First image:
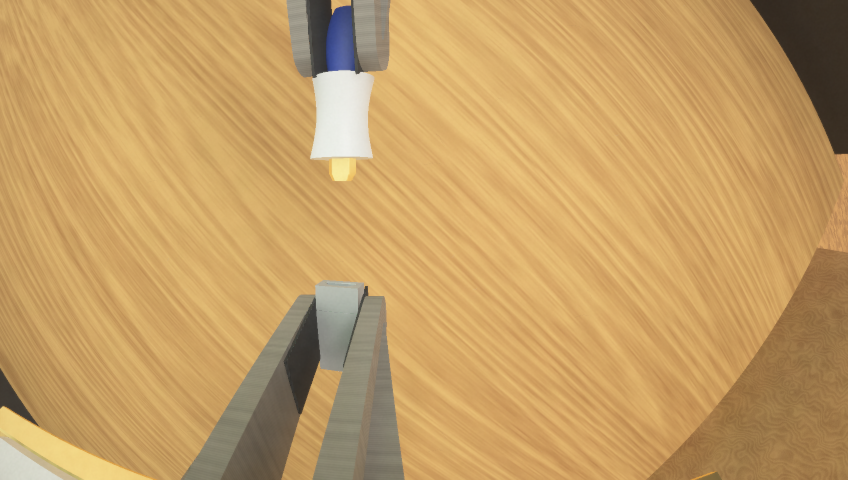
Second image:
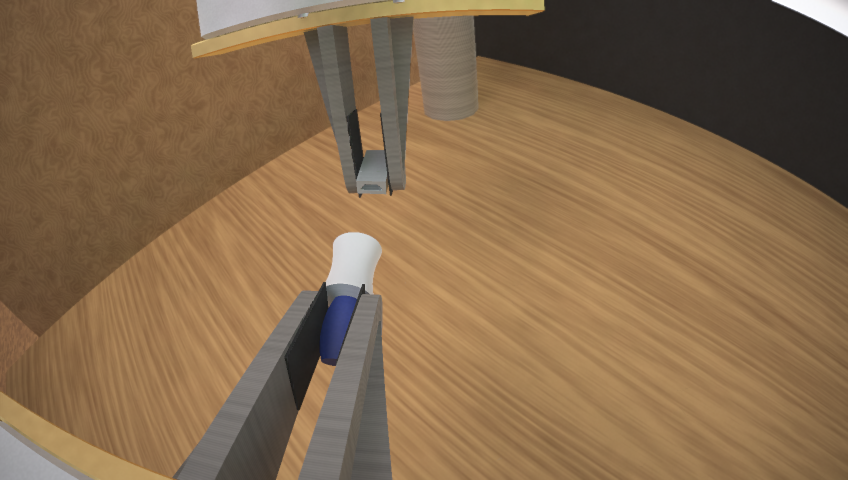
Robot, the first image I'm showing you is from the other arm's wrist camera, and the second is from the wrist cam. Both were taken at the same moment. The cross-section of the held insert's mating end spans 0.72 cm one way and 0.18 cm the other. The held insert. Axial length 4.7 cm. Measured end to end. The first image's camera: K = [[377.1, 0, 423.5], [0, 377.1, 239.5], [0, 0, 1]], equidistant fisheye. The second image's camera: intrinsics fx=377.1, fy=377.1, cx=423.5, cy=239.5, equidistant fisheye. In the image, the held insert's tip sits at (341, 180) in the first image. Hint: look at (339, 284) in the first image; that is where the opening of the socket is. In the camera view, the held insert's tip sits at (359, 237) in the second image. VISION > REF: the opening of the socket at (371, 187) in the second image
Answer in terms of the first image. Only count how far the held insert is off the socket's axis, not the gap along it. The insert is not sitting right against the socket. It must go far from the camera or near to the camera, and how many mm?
Near to the camera, by 1.5 mm.
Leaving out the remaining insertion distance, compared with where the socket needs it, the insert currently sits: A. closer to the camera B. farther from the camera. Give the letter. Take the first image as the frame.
B
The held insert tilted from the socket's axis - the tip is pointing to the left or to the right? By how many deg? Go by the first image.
right, 1°
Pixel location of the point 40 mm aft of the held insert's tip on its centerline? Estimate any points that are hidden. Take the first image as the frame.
(345, 31)
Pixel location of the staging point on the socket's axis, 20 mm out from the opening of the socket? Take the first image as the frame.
(339, 206)
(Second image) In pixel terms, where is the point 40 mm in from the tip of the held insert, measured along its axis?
(338, 339)
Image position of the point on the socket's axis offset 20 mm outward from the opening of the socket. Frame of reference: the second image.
(362, 221)
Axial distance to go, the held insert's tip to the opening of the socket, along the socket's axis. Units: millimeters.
26.4 mm
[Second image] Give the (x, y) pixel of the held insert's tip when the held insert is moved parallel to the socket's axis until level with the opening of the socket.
(371, 190)
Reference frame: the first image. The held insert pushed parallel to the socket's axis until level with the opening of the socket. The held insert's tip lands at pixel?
(341, 282)
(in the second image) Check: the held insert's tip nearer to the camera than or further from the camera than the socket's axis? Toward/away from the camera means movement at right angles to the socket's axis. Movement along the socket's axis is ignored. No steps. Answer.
further
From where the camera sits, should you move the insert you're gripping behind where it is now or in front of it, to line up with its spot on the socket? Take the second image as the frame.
In front
